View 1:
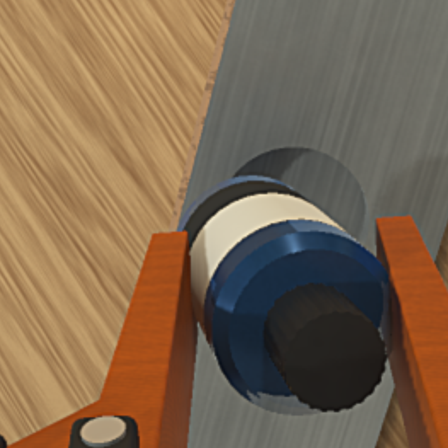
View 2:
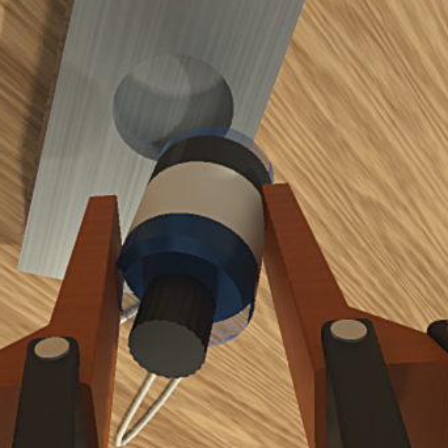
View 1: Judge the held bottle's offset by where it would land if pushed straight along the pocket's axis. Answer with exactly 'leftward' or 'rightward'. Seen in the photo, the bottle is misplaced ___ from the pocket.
leftward
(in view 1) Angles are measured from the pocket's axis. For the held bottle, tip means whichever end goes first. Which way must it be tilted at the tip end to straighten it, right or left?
right
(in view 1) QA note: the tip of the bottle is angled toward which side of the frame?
Left
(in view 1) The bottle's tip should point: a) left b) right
b
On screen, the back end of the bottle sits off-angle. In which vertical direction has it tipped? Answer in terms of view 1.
Up
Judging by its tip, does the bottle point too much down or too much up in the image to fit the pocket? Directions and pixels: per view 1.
down
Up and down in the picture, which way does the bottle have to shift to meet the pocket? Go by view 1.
Down
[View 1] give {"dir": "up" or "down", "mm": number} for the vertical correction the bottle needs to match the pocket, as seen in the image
{"dir": "down", "mm": 2.4}
